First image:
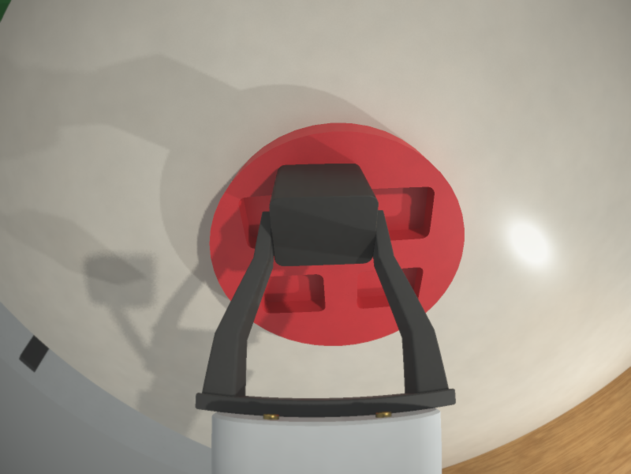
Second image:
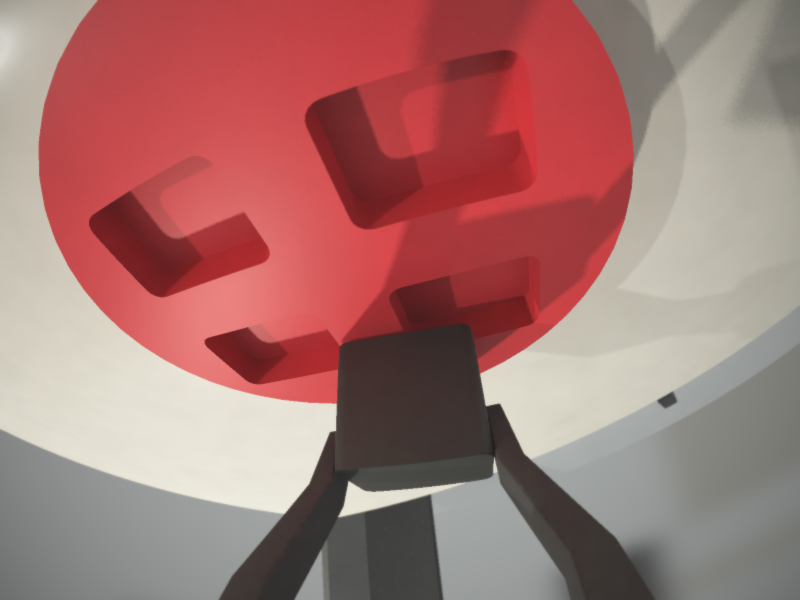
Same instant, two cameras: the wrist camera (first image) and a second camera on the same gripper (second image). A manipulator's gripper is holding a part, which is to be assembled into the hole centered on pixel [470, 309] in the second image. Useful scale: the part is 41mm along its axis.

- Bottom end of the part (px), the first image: (319, 193)
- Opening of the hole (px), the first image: (280, 222)
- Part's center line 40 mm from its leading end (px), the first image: (324, 231)
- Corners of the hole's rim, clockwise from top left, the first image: (237, 198), (317, 191), (321, 244), (248, 249)
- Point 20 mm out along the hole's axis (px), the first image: (276, 241)
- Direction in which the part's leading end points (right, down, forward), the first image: [-0.04, -0.53, 0.85]
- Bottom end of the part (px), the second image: (411, 359)
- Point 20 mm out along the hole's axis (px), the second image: (484, 365)
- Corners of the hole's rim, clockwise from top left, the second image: (384, 291), (540, 252), (539, 322), (414, 353)
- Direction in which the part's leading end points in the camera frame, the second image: [-0.05, -0.77, 0.64]
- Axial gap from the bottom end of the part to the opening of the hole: 2 mm
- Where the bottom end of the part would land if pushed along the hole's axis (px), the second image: (411, 353)
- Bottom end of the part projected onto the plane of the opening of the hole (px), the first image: (319, 191)
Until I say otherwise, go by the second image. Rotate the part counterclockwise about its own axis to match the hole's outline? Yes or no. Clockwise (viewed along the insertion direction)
Yes
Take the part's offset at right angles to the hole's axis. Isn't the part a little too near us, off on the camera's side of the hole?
No
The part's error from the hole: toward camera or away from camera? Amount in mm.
Away from camera, 19 mm.
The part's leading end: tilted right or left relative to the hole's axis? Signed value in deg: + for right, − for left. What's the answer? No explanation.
2
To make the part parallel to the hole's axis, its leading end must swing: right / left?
Left
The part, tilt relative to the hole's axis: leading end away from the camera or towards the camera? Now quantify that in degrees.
0 degrees
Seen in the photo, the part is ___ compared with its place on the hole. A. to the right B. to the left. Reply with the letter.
B
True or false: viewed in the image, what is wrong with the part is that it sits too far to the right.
False
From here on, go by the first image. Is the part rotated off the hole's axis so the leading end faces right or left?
Left
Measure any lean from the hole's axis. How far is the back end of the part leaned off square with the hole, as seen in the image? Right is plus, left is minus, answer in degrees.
2°
